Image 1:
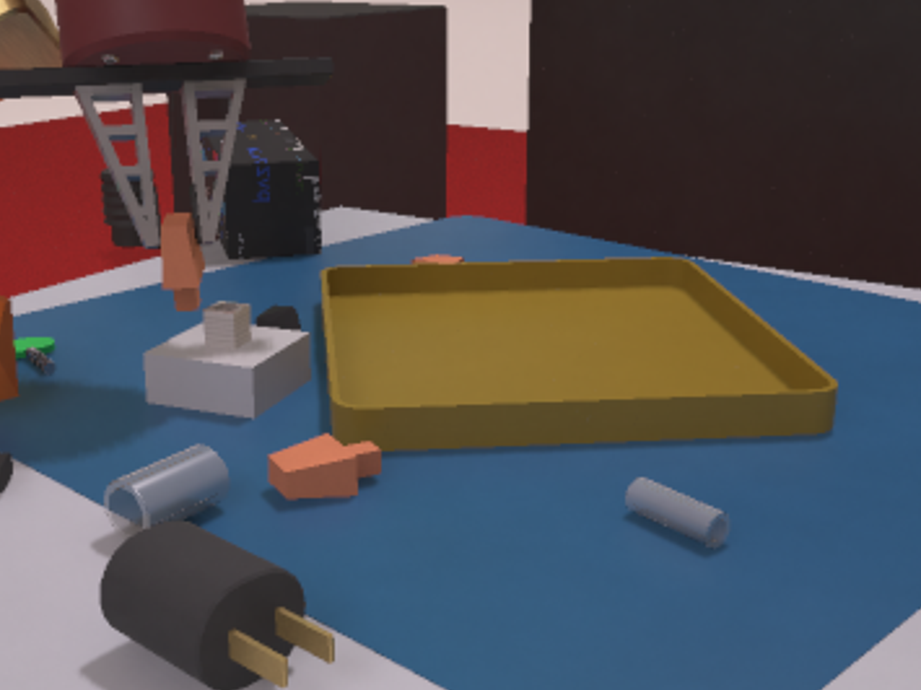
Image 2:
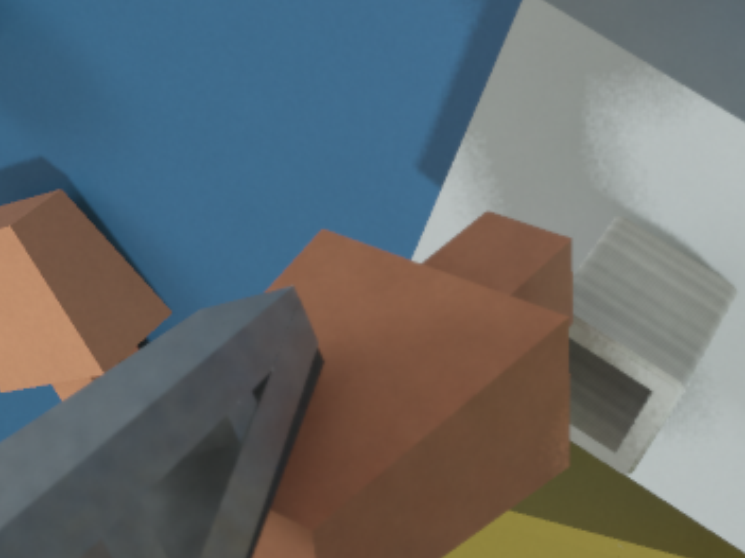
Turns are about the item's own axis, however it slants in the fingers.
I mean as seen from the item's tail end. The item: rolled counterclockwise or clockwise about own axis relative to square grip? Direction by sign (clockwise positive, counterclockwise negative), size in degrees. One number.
16.1

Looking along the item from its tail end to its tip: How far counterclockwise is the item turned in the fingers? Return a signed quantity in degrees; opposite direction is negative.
-16.1

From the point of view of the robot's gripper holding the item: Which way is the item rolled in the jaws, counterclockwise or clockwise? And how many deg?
16.1 degrees clockwise
